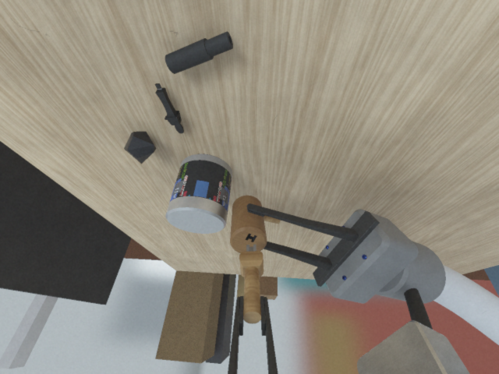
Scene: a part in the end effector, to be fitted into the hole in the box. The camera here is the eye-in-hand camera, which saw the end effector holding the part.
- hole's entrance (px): x=251, y=237
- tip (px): x=251, y=248
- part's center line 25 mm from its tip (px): x=251, y=270
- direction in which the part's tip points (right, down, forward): [0.02, -0.32, 0.95]
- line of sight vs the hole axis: 42 degrees
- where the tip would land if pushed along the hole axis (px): x=250, y=237
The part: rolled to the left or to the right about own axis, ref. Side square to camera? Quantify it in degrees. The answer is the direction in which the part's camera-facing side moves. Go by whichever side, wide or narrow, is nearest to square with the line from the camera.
Hard to tell from this view: somewhere between 32 degrees left and 2 degrees right. I'd look again from closer, or from another side.
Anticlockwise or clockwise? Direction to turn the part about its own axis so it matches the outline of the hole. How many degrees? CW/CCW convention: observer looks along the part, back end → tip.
Hard to tell from this view: somewhere between 41 degrees clockwise and 6 degrees clockwise. I'd look again from closer, or from another side.
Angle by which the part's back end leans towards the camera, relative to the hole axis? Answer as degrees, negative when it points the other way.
9
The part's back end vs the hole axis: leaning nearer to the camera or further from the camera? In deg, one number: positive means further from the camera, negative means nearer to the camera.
-9
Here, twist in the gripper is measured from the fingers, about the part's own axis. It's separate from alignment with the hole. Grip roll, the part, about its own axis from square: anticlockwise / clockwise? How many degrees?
Can't tell exactly from this view: probably between 21 degrees clockwise and 14 degrees anticlockwise. I'd look again from closer, or from another side.
